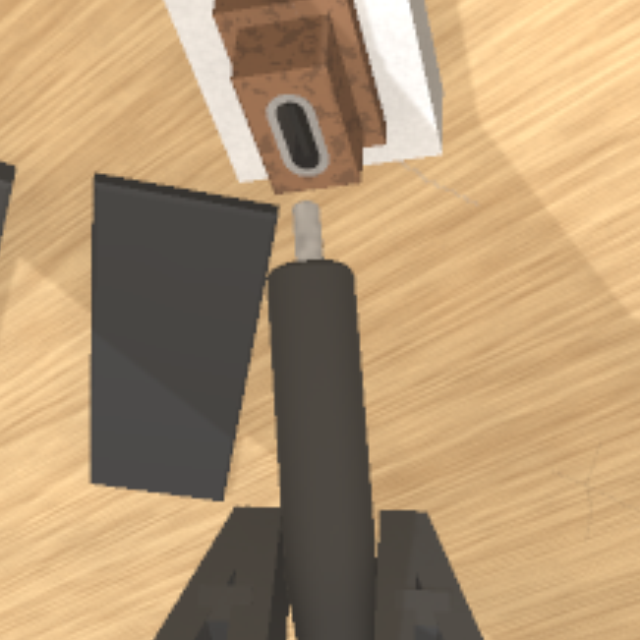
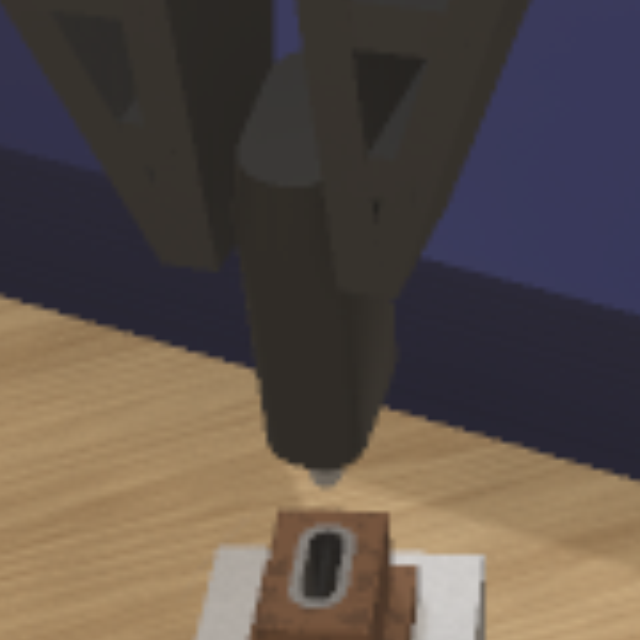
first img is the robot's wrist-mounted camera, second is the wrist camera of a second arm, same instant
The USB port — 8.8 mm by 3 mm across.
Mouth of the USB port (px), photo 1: [298, 136]
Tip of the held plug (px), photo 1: [307, 219]
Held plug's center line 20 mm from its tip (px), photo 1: [321, 419]
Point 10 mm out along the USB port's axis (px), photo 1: [291, 208]
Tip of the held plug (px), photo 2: [337, 446]
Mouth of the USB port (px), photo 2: [322, 565]
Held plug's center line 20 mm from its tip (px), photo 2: [322, 303]
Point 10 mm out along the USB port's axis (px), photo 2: [315, 472]
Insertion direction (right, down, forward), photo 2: [0.02, 0.78, 0.63]
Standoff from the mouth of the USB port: 12.4 mm
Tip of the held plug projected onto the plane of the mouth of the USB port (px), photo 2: [345, 562]
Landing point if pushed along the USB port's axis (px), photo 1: [315, 129]

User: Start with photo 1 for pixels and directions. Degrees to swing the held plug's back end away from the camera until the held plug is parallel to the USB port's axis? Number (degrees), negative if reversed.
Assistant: -18.2

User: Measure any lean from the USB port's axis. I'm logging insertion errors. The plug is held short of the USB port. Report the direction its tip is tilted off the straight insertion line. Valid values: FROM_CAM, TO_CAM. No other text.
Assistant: TO_CAM

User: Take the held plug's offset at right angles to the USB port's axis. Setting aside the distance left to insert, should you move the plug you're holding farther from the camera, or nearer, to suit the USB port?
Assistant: Farther

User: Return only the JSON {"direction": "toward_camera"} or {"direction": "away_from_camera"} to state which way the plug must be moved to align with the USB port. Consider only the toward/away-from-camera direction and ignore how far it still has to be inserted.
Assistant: {"direction": "away_from_camera"}

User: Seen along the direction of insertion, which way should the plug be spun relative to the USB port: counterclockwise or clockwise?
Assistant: It should be spun counterclockwise.

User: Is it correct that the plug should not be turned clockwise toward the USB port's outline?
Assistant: Yes

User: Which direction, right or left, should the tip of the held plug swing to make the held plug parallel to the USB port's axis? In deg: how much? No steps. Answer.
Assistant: 8.5° right

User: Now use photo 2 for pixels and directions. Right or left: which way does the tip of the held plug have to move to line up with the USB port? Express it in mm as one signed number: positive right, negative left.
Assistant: -1.9

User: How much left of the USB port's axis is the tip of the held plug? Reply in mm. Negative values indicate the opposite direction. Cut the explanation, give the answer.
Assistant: -1.9

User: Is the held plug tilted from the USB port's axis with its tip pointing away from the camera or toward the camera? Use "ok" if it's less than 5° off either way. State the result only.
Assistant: Away
